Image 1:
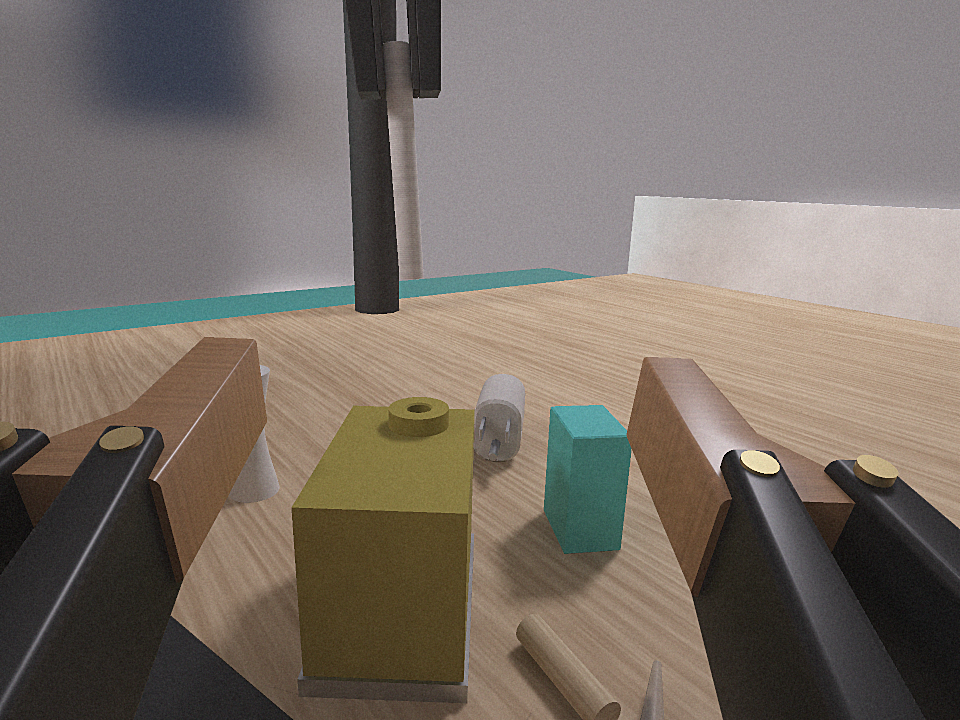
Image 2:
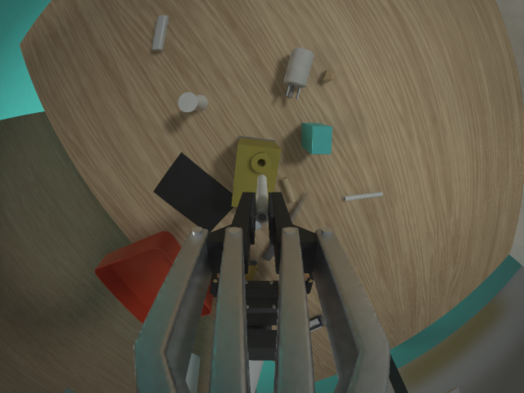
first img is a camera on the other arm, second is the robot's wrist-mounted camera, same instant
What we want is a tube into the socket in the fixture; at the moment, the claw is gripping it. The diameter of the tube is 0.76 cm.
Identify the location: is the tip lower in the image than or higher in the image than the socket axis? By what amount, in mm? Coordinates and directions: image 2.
2.2 mm lower

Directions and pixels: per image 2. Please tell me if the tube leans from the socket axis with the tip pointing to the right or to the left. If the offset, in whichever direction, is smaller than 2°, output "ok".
right

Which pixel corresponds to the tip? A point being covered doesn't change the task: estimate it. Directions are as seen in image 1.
(411, 277)

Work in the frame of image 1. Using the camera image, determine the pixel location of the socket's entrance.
(418, 407)

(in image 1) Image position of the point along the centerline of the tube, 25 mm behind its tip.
(406, 195)

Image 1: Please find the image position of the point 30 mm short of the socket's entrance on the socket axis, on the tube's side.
(418, 321)

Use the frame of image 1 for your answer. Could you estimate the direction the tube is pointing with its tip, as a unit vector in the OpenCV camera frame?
[0.03, 0.96, 0.29]

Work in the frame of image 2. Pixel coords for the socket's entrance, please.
(261, 163)

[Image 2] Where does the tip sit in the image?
(261, 178)

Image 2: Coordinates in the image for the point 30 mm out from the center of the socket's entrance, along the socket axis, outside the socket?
(263, 171)

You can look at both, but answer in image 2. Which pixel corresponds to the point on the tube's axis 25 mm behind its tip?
(261, 189)

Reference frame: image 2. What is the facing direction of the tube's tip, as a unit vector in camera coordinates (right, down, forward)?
[0.00, -0.39, 0.92]

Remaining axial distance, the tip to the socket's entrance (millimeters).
44.8 mm

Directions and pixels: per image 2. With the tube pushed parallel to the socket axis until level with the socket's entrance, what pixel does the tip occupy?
(259, 165)

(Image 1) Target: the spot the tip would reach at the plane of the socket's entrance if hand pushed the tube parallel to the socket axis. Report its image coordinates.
(412, 410)
